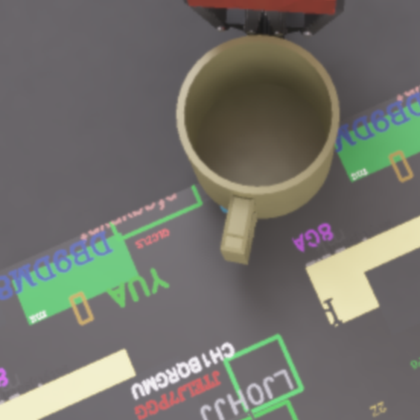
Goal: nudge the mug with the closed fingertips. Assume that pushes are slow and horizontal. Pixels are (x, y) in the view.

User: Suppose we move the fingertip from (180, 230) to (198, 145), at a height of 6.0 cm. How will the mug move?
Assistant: It slides, and turns clockwise by about 25° (seen from above).
